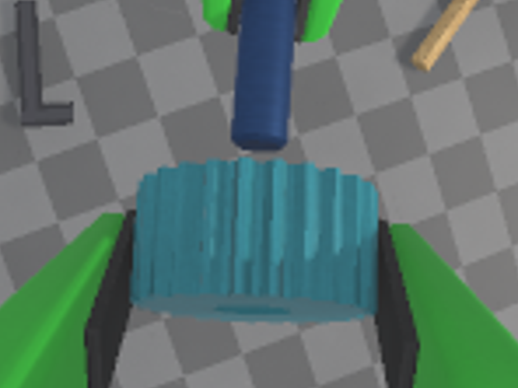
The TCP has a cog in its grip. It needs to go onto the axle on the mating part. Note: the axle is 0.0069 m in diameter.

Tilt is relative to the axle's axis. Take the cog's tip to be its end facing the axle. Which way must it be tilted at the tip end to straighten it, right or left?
right

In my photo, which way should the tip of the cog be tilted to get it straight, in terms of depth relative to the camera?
Toward the camera

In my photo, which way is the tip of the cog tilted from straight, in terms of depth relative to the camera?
Away from the camera
